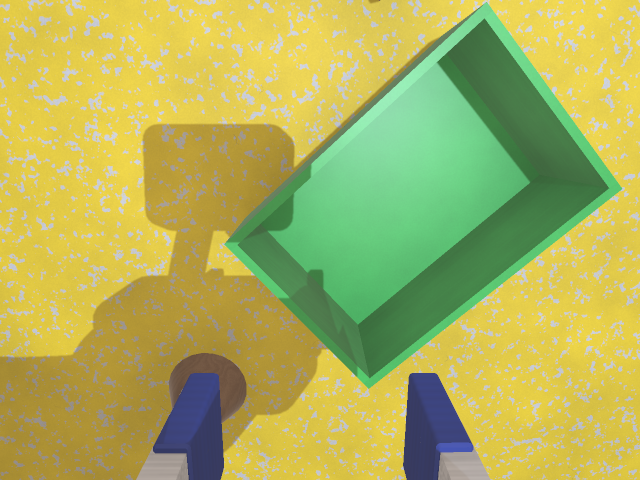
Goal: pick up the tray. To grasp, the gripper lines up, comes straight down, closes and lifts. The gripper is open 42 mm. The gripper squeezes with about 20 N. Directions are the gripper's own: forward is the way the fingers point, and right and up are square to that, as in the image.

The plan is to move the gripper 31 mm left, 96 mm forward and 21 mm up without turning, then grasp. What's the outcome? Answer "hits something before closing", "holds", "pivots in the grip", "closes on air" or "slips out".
holds

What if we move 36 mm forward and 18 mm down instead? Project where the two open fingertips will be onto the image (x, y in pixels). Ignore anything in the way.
(248, 396) and (379, 396)
